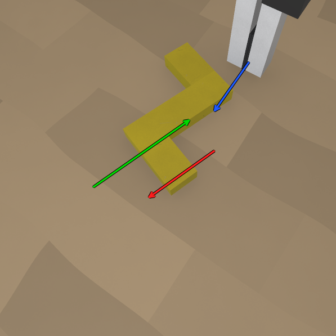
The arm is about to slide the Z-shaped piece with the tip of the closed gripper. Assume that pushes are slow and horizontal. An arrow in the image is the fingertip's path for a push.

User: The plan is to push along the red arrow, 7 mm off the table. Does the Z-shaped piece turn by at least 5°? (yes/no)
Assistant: yes
